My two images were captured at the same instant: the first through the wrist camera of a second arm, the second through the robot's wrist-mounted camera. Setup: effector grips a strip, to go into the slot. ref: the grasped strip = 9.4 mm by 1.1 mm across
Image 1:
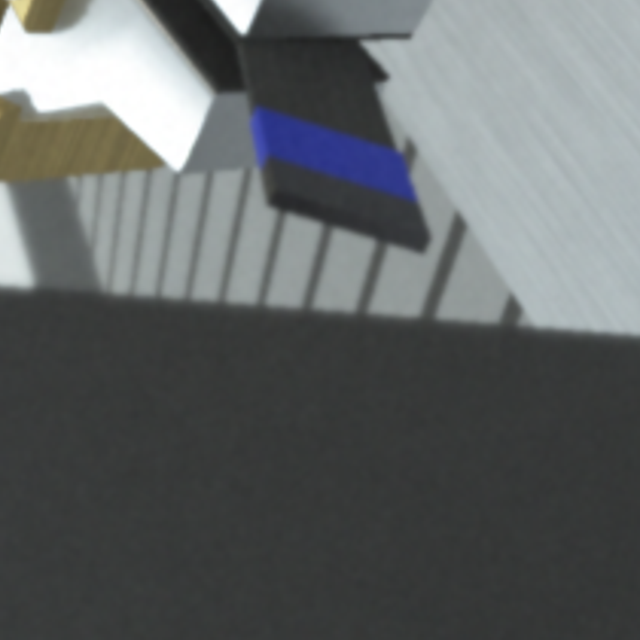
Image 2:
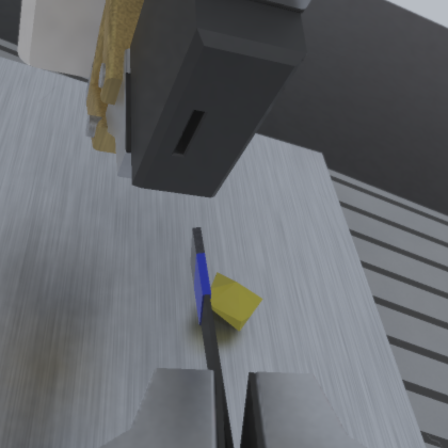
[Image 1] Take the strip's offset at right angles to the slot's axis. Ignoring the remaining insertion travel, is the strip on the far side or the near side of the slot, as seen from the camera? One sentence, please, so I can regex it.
It is on the far side.

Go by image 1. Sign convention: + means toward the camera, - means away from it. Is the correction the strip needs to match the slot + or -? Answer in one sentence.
The correction is +.

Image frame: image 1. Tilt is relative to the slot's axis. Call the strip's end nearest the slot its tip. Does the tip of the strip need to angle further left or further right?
Further left

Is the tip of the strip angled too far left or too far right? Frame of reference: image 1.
Too far right

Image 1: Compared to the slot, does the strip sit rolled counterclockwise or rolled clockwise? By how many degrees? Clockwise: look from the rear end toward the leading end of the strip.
counterclockwise, 16.3°

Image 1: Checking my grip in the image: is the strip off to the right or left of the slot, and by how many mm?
Right, 4 mm

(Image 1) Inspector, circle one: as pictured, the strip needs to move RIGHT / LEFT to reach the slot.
Left

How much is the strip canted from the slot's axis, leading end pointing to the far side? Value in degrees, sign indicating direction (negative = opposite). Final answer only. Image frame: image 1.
-2.4
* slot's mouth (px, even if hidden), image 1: (282, 371)
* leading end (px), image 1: (350, 222)
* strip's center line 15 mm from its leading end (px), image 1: (315, 100)
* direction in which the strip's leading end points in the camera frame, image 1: [0.05, 0.45, -0.89]
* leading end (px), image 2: (195, 246)
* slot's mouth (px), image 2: (188, 134)
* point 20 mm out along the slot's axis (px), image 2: (196, 259)
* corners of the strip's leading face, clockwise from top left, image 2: (192, 227), (200, 227), (198, 262), (190, 263)
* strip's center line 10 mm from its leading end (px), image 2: (205, 310)
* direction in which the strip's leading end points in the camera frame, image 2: [-0.13, -0.88, 0.46]
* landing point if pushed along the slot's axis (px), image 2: (189, 154)
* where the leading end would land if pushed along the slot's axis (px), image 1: (370, 405)

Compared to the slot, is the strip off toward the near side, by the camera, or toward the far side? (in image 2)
Toward the far side, 5 mm.

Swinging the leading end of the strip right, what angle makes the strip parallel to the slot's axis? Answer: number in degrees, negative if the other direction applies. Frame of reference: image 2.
4.5

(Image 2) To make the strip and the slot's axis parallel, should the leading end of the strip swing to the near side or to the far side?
near side

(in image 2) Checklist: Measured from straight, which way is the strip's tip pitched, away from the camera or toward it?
The tip is pitched 2.8° away from the camera.
